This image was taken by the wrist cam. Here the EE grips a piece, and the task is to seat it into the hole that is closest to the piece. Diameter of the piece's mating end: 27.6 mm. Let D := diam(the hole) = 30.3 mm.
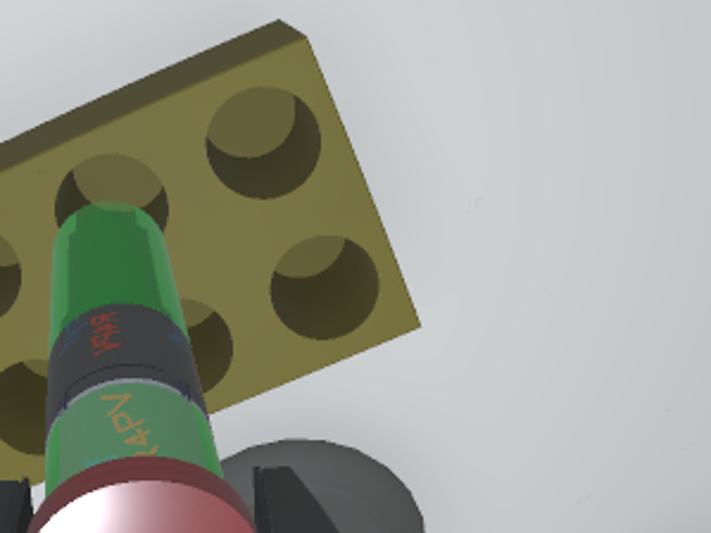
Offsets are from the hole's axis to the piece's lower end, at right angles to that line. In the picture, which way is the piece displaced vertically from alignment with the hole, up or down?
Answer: Down
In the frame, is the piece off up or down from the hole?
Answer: down
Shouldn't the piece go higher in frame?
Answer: Yes
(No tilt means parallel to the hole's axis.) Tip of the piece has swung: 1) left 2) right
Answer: 1
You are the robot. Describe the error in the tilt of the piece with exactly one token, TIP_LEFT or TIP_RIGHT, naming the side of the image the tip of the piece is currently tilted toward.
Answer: TIP_LEFT
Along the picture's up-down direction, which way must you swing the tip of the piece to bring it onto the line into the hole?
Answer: Downward
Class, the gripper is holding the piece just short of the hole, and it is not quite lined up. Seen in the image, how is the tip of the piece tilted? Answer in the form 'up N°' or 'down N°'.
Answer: up 4°
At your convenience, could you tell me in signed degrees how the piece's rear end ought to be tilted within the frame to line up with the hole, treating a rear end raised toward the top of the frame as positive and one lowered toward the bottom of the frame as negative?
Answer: +4°
